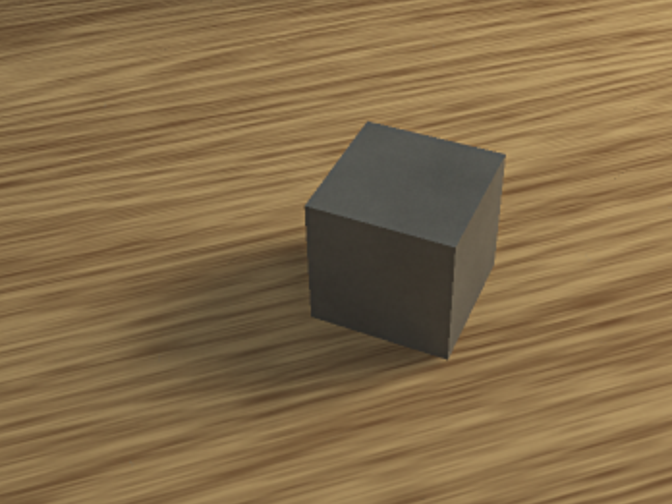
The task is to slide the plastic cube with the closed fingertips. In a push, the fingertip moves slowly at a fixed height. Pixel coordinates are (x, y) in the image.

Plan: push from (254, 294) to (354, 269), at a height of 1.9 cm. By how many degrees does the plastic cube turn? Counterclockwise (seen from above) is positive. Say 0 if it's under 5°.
0
